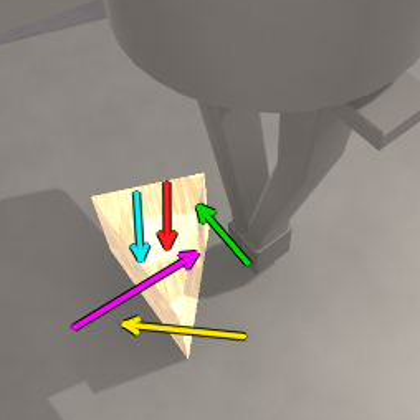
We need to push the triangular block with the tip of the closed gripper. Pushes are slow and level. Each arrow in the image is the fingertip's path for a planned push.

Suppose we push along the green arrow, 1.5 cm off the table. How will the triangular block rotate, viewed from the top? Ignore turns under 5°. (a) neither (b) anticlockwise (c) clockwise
b
